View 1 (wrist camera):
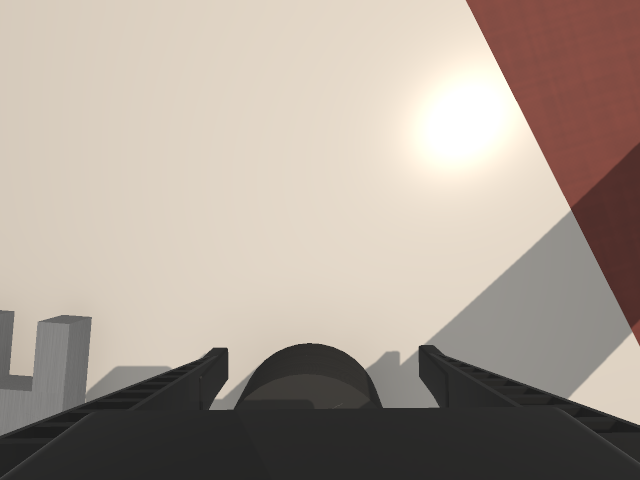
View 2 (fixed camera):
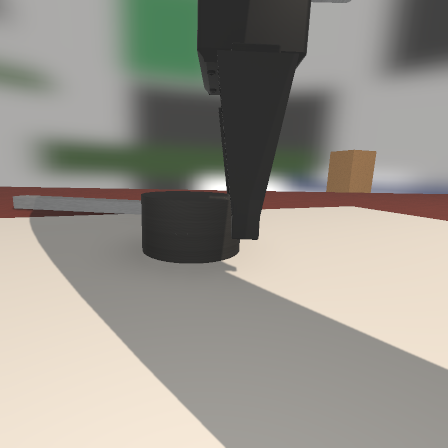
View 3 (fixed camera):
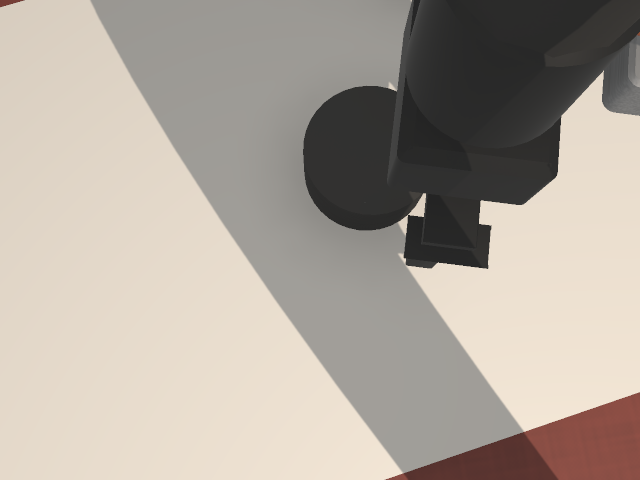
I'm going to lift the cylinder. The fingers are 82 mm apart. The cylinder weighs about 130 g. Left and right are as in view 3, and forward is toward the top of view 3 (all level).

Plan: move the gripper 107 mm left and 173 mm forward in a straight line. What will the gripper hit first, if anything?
The cylinder
